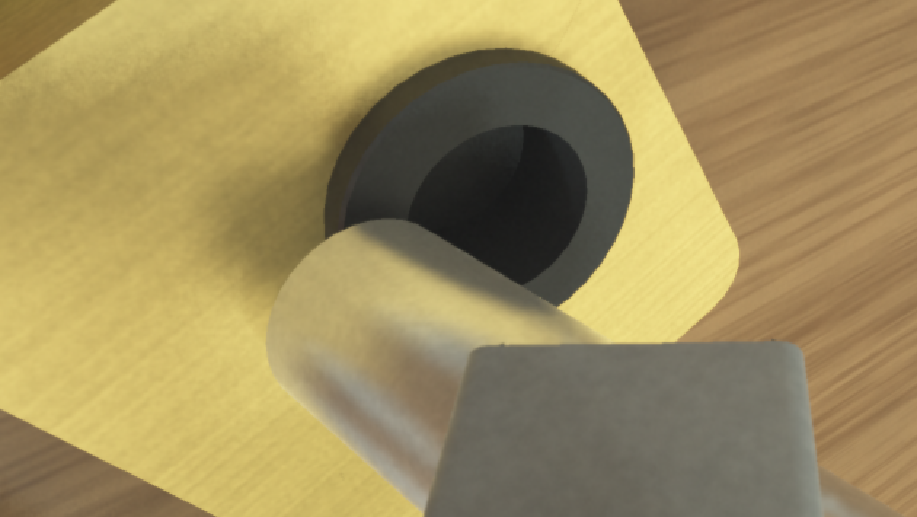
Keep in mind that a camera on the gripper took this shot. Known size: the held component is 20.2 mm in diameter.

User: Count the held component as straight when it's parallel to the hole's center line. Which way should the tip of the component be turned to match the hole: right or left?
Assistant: Right
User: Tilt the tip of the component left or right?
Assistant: Right
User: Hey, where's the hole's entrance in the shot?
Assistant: (502, 215)
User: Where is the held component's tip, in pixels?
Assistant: (367, 315)
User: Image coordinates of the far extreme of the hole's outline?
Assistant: (541, 273)
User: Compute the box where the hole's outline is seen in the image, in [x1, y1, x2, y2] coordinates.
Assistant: [406, 125, 586, 297]
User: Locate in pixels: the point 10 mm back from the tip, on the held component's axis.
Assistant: (427, 358)
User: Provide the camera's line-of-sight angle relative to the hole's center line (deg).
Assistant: 40
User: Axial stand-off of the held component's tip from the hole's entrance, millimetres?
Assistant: 3.9 mm
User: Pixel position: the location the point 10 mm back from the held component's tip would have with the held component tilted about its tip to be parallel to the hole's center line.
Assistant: (406, 374)
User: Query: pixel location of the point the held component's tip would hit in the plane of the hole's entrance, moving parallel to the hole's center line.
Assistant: (354, 294)
